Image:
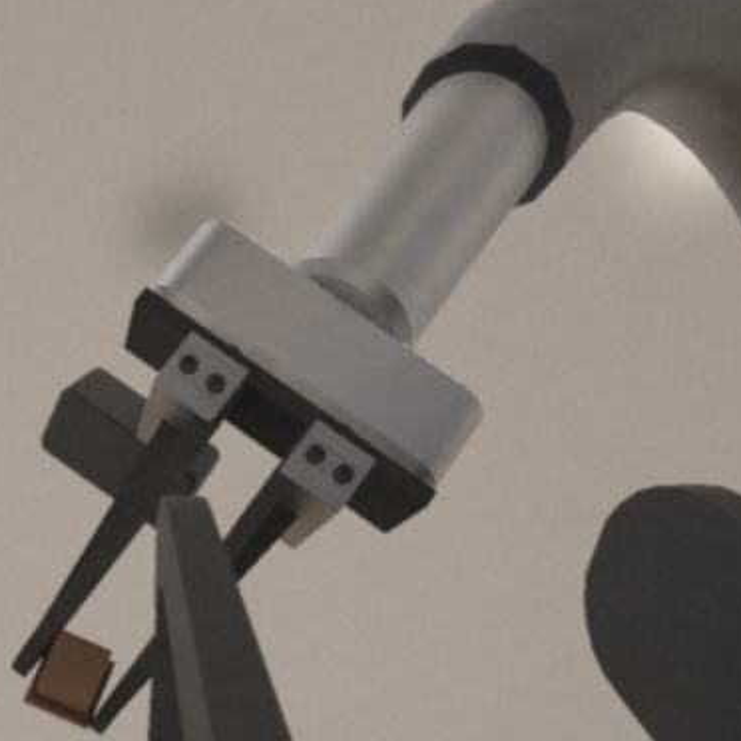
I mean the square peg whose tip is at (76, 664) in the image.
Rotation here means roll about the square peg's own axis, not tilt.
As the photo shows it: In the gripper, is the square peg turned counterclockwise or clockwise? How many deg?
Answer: Counterclockwise, 13.2 degrees

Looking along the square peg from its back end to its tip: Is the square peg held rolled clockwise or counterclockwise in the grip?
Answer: Clockwise
